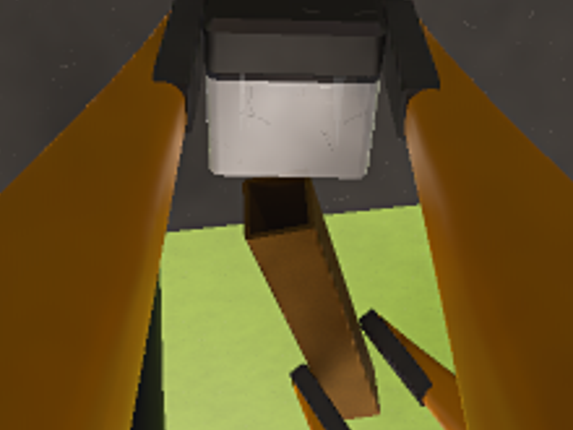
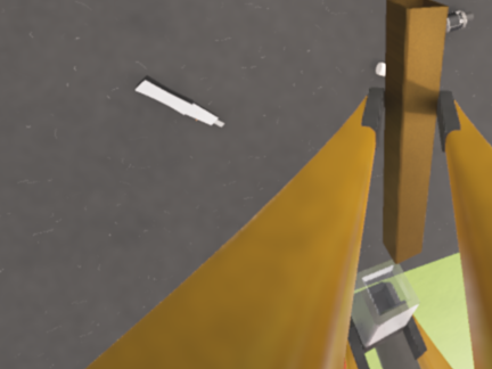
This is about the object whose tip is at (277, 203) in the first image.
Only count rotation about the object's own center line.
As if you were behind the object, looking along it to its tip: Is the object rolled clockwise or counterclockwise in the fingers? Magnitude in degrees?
counterclockwise, 30 degrees
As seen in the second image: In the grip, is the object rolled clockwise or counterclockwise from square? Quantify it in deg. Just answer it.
counterclockwise, 30 degrees
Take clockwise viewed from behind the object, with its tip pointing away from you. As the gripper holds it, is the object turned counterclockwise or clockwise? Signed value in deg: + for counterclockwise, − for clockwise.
+30
